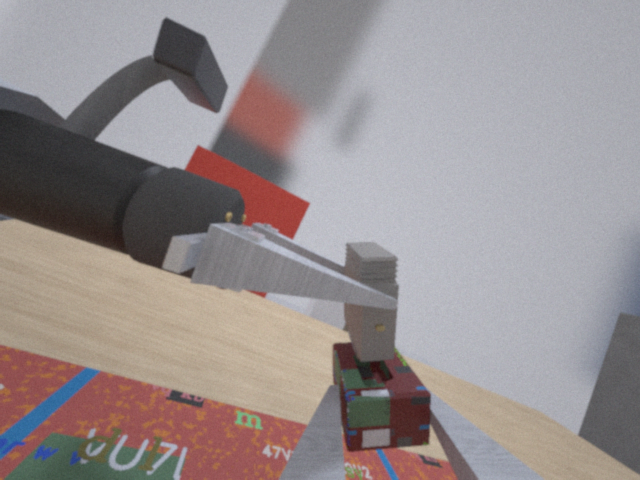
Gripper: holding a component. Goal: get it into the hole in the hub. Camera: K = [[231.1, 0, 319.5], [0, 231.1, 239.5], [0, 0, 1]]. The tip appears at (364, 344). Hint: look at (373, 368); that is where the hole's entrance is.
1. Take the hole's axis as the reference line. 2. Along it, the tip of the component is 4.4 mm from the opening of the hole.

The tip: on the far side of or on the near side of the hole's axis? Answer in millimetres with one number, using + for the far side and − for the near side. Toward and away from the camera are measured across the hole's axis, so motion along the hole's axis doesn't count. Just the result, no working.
18
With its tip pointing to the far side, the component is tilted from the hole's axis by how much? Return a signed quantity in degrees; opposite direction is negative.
7
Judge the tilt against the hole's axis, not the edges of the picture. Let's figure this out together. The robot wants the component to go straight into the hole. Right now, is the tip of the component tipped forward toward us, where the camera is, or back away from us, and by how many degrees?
Back away from us, 7 degrees.
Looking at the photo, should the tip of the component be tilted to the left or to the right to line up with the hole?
To the right.
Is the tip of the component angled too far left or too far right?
Too far left
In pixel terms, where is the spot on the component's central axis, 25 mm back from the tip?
(366, 310)
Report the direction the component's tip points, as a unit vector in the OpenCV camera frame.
[0.00, 0.98, 0.20]
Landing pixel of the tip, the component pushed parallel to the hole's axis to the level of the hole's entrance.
(364, 350)
